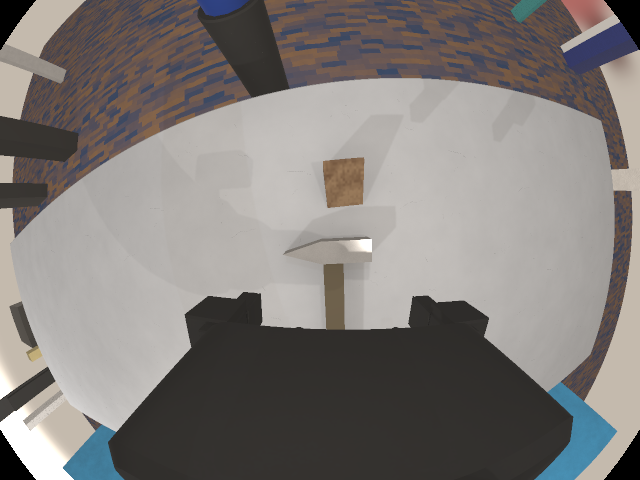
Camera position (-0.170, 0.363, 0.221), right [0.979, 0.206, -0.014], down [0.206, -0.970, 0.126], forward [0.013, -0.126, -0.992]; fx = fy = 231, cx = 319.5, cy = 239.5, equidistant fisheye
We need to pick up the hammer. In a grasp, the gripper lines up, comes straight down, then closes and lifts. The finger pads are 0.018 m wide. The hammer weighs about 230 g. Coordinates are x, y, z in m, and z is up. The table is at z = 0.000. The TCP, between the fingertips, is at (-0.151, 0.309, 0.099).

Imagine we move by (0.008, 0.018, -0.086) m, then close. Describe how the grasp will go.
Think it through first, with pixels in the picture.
Open fingertips: (296, 253) and (390, 256)
Their height above the table: 0.014 m
Way in: a finger hits the hammer at (295, 250).
Answer: A finger hits the hammer on the way in.

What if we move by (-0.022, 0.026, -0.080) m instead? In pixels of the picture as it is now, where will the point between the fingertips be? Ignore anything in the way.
(313, 241)

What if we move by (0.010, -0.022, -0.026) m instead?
(341, 326)
